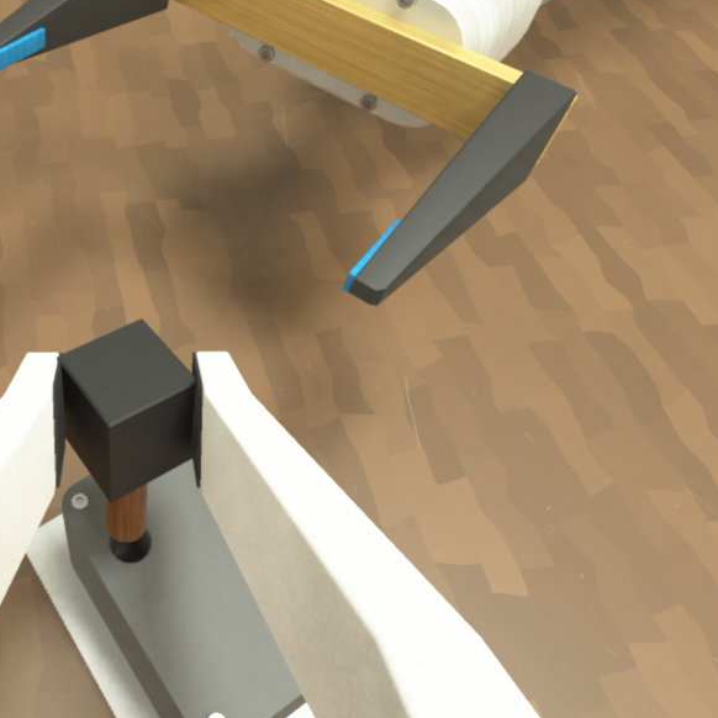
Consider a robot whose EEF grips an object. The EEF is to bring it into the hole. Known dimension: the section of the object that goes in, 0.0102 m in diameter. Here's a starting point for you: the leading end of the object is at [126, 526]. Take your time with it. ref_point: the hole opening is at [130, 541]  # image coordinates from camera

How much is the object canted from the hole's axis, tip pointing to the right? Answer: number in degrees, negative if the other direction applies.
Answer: -0.4
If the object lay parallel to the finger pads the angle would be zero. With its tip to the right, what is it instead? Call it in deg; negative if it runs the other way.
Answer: -0.4
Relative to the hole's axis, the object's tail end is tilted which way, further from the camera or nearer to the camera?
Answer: Further
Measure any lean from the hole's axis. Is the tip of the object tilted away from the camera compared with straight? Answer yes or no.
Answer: no
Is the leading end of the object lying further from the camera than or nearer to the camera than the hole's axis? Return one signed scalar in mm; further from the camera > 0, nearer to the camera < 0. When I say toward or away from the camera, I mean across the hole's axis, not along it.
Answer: +0.3
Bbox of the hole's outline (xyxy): [109, 521, 150, 562]
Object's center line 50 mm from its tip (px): [126, 400]
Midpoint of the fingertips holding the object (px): [127, 400]
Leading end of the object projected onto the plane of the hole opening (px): [126, 540]
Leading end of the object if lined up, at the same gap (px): [130, 527]
